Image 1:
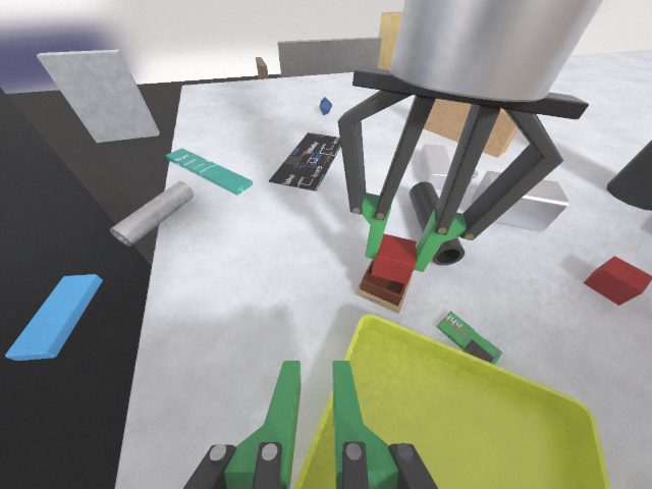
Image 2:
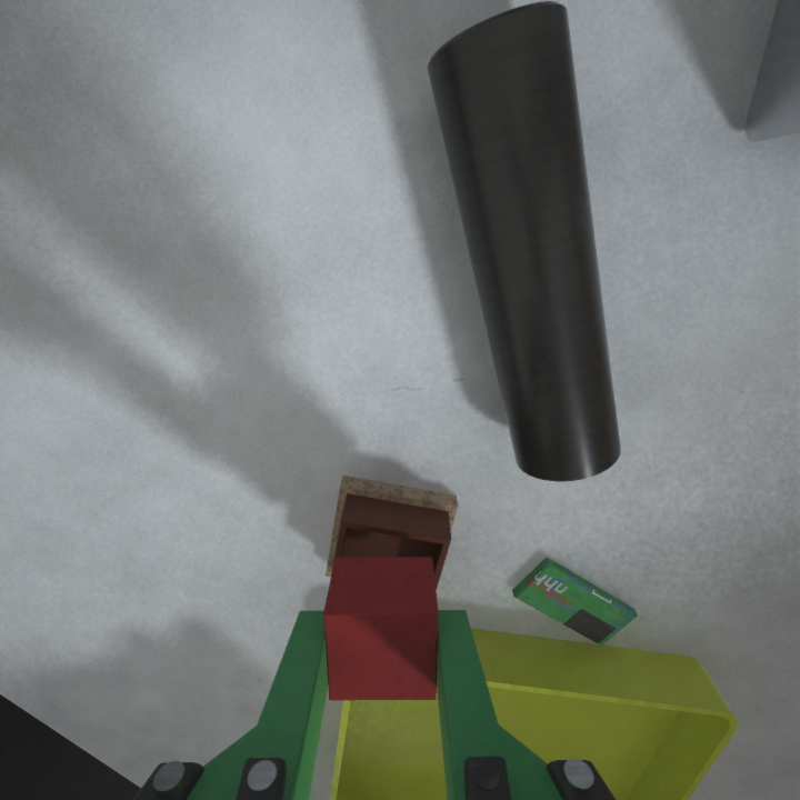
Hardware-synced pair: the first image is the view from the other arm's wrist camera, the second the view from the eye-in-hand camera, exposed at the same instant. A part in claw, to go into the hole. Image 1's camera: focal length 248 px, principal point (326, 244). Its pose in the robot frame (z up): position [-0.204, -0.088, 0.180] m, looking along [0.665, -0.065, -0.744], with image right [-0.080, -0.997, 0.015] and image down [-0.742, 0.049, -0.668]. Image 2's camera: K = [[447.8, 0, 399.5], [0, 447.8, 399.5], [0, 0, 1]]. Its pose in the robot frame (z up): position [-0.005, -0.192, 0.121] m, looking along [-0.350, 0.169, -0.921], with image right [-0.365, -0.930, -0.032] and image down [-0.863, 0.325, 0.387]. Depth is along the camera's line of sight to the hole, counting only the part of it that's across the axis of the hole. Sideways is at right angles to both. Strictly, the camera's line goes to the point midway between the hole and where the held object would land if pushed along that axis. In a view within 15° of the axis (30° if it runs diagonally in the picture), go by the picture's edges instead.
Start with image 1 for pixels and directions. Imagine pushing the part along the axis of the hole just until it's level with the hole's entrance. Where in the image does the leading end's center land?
(388, 273)
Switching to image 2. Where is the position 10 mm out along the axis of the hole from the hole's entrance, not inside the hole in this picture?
(384, 599)
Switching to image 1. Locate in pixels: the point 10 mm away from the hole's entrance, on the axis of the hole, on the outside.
(390, 266)
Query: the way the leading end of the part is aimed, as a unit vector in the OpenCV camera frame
[-0.08, 0.73, 0.68]
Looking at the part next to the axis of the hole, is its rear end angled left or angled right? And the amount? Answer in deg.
1 degree right
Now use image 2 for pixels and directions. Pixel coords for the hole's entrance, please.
(386, 572)
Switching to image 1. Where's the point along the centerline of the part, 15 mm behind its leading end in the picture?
(395, 253)
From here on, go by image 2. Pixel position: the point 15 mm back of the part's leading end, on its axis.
(382, 639)
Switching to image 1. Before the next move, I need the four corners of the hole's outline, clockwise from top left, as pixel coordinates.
(377, 255), (410, 267), (400, 294), (365, 279)
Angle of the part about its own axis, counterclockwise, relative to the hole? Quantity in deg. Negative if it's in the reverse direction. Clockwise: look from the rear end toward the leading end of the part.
11
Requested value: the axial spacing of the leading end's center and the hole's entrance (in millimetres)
8.6
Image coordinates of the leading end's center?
(390, 267)
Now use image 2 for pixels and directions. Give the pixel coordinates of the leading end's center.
(384, 596)
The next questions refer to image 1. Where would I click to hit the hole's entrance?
(388, 273)
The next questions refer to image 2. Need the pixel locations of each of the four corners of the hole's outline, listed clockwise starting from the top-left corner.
(346, 527), (443, 544), (422, 614), (333, 599)
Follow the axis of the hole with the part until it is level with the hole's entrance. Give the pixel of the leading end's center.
(386, 573)
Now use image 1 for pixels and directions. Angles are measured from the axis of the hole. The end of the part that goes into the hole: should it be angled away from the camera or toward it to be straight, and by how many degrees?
Away from the camera, 6°
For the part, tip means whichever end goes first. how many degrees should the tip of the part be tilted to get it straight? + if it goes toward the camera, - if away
-6°
